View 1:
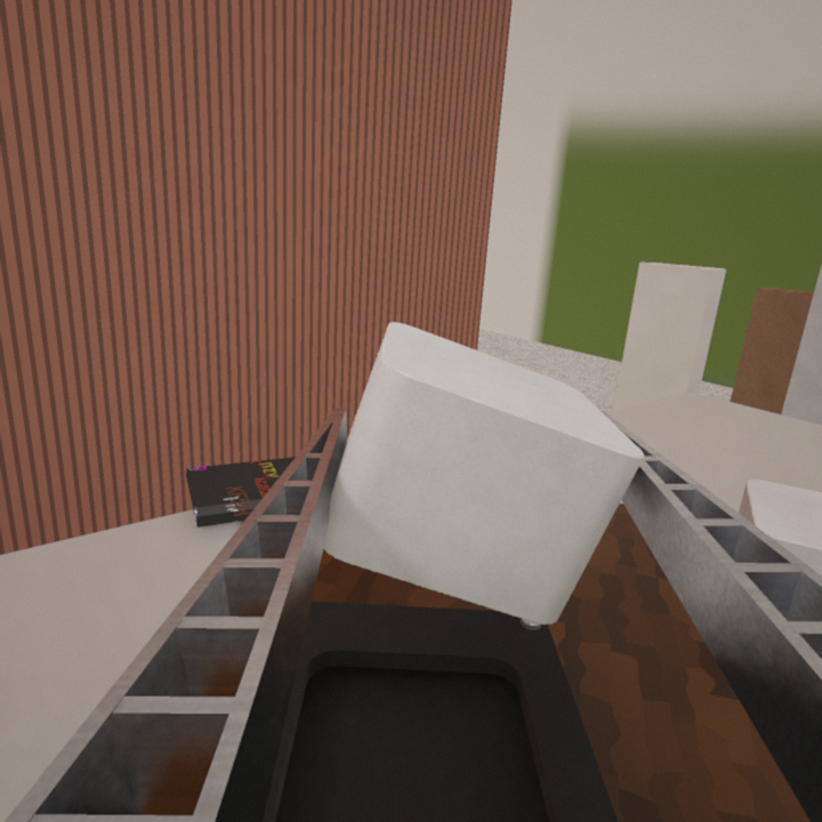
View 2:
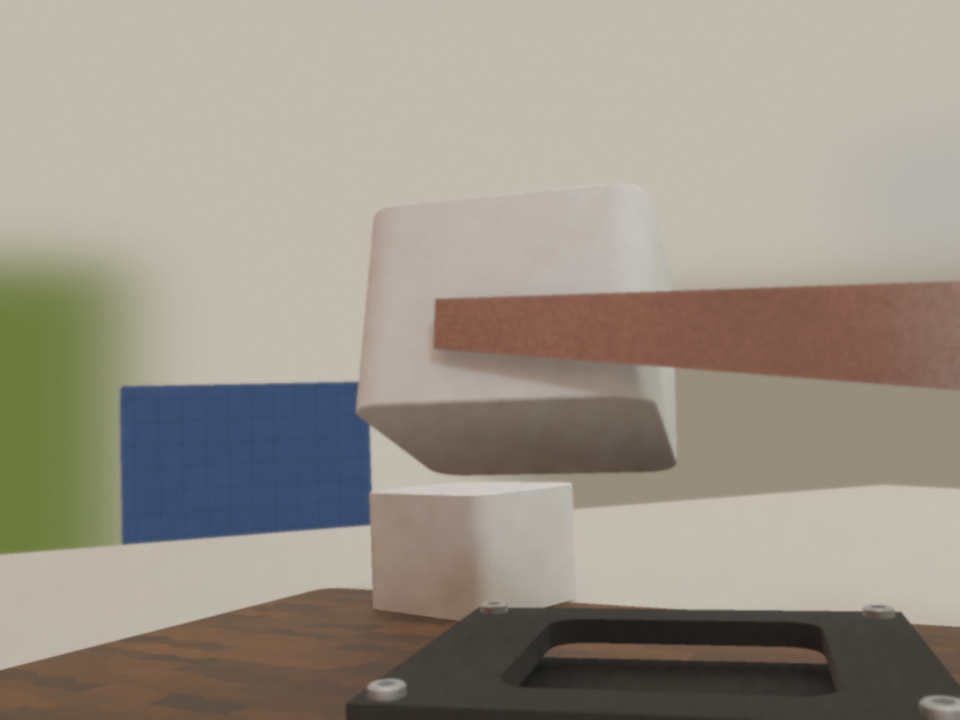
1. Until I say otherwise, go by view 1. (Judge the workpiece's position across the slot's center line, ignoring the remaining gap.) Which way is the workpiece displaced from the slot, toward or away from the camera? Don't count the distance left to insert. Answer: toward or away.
away
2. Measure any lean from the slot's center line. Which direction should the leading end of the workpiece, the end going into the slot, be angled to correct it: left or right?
right
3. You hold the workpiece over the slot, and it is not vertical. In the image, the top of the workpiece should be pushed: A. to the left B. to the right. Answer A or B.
A
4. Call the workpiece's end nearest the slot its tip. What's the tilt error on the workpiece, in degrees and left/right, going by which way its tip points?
16.6° left
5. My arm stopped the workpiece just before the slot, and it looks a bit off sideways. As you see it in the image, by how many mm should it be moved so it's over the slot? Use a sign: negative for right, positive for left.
+0.6 mm
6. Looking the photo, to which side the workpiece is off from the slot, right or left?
Right
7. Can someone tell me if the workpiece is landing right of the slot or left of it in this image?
It's landing right of it.
